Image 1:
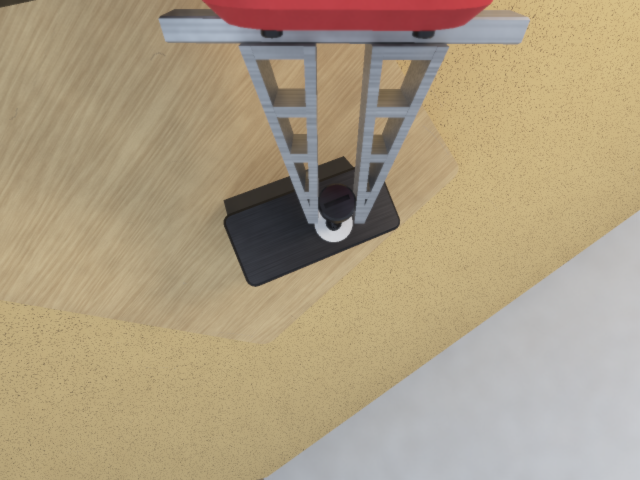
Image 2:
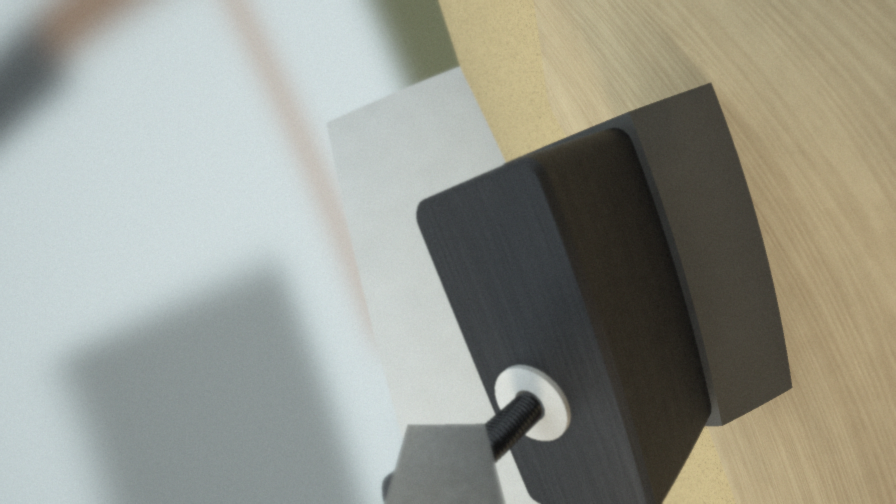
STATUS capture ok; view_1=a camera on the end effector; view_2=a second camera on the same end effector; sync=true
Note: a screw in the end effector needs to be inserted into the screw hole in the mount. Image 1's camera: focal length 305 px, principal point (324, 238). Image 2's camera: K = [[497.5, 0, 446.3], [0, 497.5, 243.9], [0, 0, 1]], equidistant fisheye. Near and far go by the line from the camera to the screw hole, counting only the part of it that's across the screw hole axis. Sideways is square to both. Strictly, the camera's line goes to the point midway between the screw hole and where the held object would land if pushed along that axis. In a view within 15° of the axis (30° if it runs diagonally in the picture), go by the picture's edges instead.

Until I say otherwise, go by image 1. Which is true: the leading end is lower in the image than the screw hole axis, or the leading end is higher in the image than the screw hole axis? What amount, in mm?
Higher, 0.2 mm
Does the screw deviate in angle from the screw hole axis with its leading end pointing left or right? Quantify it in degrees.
Right, 8°
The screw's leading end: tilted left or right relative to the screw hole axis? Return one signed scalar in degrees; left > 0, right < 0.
-8
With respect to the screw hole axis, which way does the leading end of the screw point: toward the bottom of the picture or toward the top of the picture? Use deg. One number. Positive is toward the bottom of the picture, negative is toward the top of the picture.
5
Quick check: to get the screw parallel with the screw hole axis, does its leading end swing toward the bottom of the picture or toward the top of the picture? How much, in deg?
Up, 5°
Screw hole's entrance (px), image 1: (333, 222)
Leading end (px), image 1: (334, 222)
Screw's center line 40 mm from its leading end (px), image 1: (336, 202)
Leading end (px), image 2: (528, 407)
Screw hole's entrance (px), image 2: (529, 405)
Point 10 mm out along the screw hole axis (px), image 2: (503, 429)
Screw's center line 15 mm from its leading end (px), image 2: (493, 440)
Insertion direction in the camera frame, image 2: [0.67, -0.32, 0.67]
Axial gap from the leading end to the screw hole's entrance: 0.7 mm
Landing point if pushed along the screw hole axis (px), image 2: (530, 406)
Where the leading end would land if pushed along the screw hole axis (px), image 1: (333, 222)
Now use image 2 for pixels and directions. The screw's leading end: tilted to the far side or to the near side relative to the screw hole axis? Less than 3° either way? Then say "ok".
Far side
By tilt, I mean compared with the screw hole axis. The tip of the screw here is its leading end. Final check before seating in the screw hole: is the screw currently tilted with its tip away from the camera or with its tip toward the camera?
It is tilted with its tip 10° away from the camera.
